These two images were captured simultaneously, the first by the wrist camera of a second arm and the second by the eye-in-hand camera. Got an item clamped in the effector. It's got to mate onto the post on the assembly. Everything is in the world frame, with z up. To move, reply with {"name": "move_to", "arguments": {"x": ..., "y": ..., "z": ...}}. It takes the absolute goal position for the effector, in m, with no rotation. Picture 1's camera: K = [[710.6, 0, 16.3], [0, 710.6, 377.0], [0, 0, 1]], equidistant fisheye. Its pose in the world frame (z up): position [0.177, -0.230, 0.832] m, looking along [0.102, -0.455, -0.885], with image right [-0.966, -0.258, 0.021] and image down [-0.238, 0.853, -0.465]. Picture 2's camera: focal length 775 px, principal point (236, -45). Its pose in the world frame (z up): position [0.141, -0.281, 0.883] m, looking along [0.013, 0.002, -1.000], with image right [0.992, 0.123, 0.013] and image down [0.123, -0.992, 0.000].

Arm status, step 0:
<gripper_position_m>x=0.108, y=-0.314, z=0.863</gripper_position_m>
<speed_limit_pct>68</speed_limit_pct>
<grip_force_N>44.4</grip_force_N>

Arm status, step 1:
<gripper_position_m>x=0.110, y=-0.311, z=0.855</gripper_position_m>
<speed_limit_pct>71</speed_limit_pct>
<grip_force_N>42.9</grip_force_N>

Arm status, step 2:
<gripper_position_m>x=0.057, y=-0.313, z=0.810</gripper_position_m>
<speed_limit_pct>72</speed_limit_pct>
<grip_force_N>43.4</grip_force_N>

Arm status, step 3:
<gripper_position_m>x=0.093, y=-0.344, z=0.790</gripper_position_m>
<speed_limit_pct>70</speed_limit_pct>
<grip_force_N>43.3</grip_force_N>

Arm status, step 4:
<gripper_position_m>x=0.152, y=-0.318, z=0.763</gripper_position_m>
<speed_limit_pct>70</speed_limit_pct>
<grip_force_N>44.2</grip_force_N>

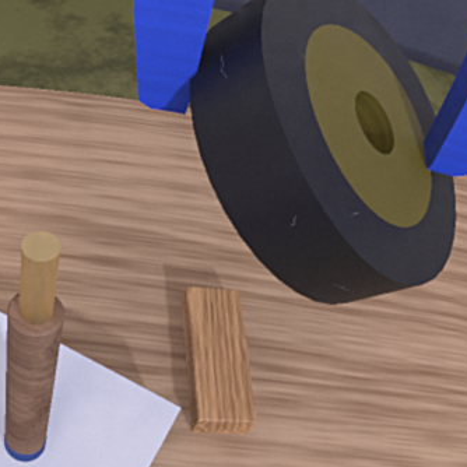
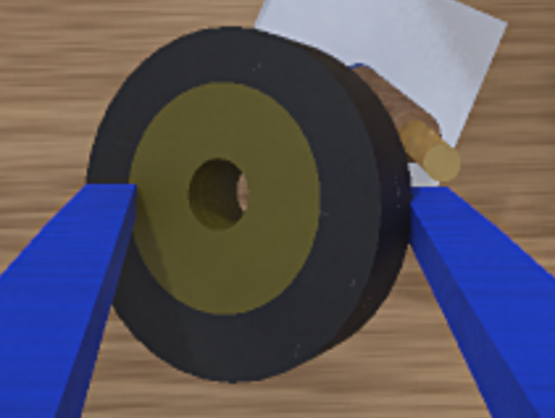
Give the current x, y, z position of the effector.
x=0.152, y=-0.318, z=0.763
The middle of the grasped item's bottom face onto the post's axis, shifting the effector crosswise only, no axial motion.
{"name": "move_to", "arguments": {"x": 0.193, "y": -0.320, "z": 0.763}}
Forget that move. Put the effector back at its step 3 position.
{"name": "move_to", "arguments": {"x": 0.093, "y": -0.344, "z": 0.790}}
